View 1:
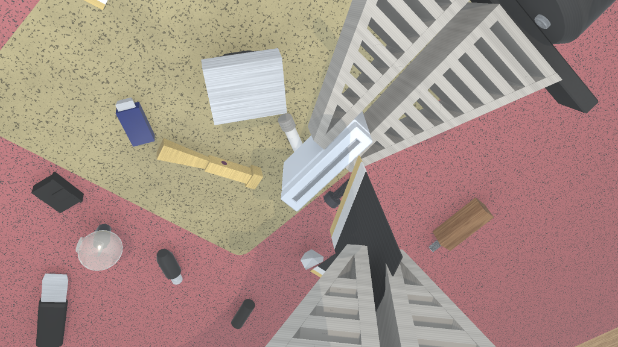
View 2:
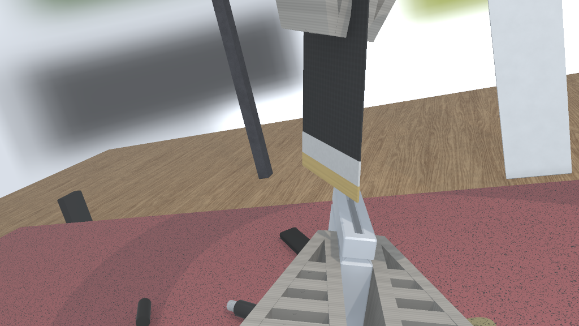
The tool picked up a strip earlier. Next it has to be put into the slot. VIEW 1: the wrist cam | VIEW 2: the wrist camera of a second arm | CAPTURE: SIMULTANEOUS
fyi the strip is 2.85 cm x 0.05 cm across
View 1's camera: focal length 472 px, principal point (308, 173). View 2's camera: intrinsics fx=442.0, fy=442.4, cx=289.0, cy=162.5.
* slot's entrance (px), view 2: (352, 207)
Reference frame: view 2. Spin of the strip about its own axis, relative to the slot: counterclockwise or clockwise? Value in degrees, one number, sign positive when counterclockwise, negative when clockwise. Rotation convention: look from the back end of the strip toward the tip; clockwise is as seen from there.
+27
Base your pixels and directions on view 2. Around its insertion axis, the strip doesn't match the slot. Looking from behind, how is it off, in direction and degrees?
Counter-clockwise by 27°
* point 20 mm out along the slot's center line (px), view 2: (363, 133)
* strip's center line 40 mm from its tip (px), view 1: (371, 281)
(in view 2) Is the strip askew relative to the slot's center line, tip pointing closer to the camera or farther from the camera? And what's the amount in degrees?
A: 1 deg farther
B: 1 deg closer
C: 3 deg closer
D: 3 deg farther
D
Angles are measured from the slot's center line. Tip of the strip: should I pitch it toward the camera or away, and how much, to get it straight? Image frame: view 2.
Toward, 3°
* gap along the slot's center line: 6.7 mm
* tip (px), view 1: (344, 194)
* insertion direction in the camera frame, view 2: [-0.09, 0.95, 0.30]
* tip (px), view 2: (327, 181)
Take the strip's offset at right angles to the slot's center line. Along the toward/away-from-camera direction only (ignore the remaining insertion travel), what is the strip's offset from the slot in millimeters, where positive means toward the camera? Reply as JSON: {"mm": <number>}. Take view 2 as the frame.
{"mm": 1.4}
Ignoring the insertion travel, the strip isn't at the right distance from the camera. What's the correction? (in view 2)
Move it farther from the camera.
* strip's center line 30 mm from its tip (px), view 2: (330, 63)
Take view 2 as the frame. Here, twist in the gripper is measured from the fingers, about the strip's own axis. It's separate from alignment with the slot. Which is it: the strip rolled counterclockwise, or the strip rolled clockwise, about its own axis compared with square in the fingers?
clockwise
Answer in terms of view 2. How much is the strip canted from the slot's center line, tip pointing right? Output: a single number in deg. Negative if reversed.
+5
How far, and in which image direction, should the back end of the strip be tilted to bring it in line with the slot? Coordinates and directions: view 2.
5° to the right
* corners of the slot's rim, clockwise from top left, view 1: (292, 199), (356, 139), (360, 142), (296, 202)
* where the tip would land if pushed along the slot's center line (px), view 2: (324, 205)
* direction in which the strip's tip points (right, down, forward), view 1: [-0.10, -0.49, 0.87]
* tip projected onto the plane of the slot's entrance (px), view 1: (342, 184)
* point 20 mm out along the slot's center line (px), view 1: (328, 203)
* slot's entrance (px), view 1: (325, 171)
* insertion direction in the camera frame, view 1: [-0.01, -0.46, 0.89]
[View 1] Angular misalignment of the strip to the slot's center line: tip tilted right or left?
left
